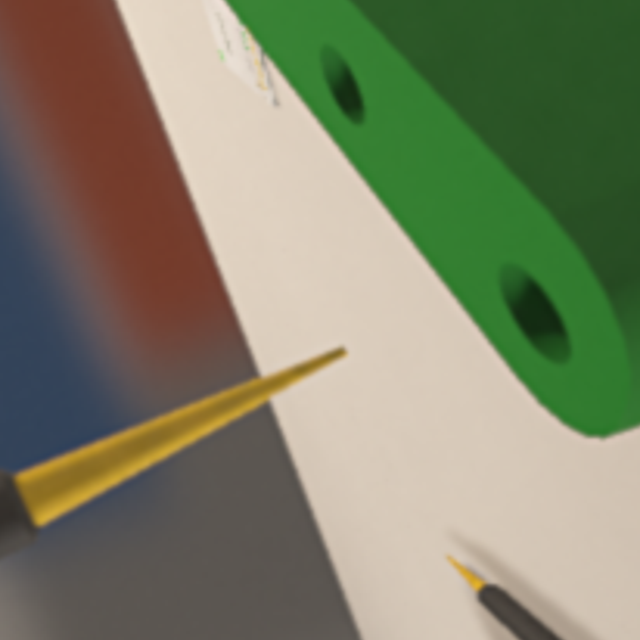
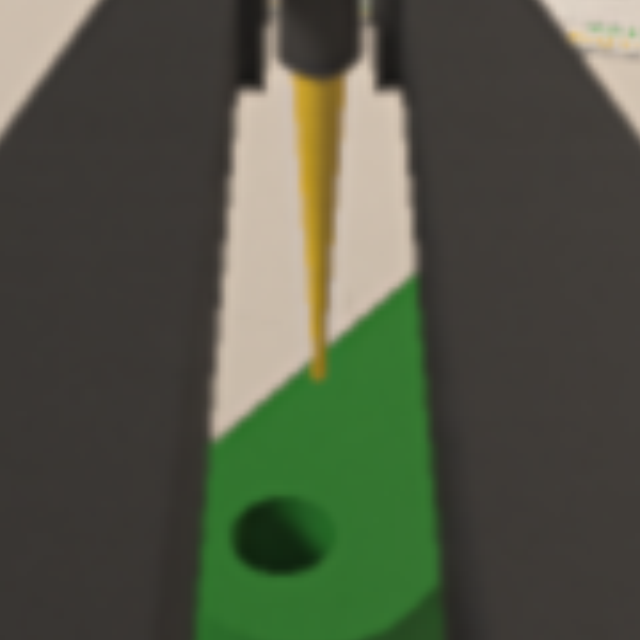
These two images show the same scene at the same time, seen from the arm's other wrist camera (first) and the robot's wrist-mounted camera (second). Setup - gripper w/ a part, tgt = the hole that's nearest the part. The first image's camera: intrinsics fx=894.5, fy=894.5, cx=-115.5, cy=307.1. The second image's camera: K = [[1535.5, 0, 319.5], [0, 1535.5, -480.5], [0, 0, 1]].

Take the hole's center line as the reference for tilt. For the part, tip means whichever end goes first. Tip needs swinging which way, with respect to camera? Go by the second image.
Toward the camera.
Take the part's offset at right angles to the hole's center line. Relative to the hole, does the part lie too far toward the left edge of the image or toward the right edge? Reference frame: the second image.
It lies too far toward the right edge.
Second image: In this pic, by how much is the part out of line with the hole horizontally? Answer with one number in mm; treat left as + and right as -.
-3.4 mm
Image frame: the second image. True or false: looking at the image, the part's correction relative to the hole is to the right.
False
